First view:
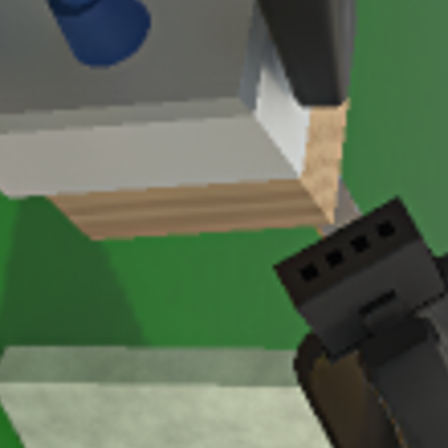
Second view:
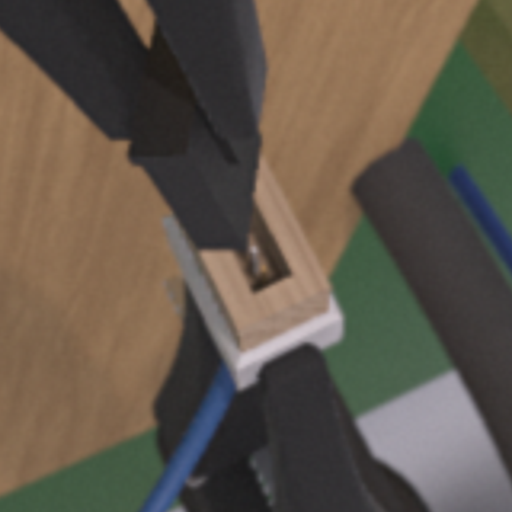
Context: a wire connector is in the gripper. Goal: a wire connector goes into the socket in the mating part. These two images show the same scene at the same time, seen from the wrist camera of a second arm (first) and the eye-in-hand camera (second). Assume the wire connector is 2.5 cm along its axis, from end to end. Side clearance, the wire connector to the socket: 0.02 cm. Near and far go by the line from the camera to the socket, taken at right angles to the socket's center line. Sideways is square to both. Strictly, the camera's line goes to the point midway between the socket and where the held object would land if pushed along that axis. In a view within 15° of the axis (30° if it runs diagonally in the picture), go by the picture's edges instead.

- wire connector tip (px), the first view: (347, 251)
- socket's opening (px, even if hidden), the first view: (222, 166)
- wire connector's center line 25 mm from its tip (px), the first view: (382, 307)
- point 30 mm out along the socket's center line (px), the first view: (326, 293)
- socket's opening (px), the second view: (249, 237)
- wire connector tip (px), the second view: (232, 194)
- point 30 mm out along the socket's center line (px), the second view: (240, 146)
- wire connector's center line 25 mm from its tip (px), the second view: (170, 85)
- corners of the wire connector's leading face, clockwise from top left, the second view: (218, 139), (263, 138), (247, 251), (199, 252)
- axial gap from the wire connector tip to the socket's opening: 25.6 mm
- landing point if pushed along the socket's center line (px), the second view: (240, 267)
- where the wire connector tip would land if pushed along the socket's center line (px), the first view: (261, 137)
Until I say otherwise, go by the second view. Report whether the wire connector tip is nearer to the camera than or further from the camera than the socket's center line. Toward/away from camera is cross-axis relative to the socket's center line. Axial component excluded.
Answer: nearer
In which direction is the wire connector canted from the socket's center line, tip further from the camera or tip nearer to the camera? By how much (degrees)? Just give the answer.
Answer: nearer, 6°
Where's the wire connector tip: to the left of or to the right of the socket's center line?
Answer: left
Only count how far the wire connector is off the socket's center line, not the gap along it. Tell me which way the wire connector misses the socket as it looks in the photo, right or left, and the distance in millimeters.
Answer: Left, 1.5 millimeters
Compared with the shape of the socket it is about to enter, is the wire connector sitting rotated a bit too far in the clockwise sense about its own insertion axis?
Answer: Yes
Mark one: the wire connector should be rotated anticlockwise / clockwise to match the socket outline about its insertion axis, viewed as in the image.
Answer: anticlockwise
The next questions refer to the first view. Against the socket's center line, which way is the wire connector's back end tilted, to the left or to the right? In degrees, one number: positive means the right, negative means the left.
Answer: -1
